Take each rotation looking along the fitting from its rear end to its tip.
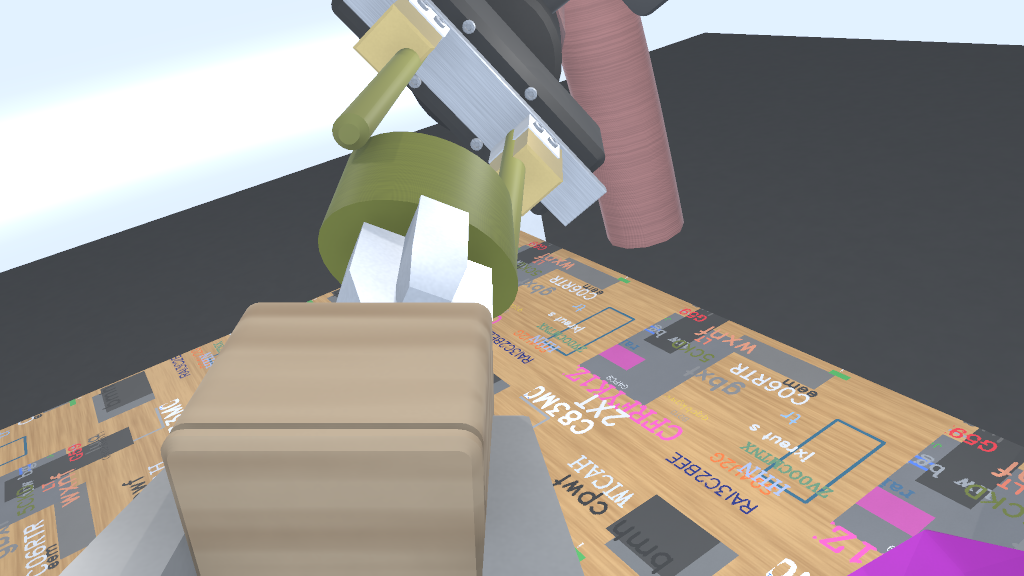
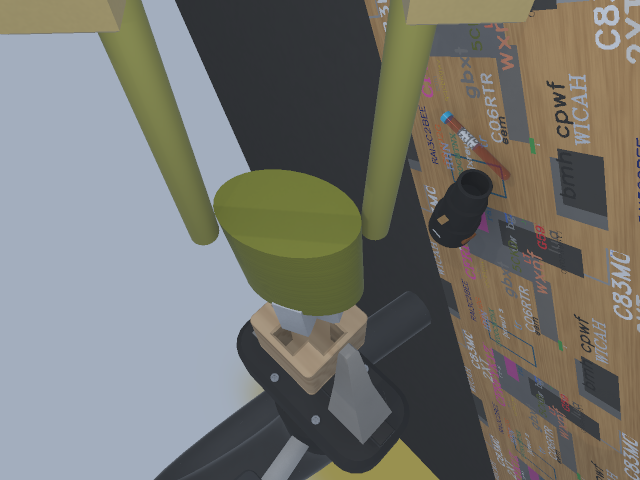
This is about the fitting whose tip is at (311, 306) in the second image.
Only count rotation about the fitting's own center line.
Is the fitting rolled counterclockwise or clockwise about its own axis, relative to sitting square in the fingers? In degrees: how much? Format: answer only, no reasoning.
22.6° clockwise

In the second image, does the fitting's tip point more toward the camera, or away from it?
away

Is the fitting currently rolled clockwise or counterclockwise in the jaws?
clockwise
